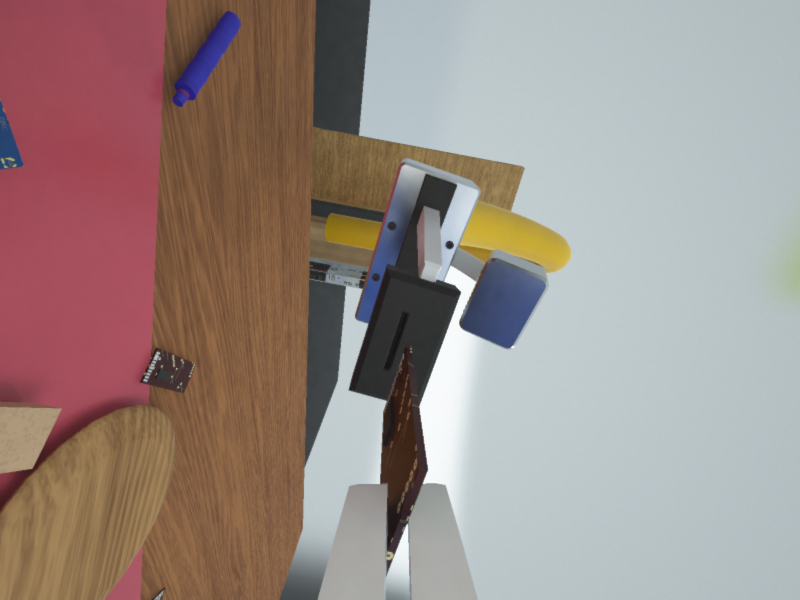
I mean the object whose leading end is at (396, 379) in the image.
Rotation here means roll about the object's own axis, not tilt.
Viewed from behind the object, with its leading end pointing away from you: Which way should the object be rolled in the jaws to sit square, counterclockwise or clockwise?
counterclockwise

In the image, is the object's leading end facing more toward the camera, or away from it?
away

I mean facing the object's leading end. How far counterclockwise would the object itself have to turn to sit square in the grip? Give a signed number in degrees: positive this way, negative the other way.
-17.7

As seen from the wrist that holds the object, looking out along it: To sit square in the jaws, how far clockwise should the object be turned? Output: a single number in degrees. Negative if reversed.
-17.7
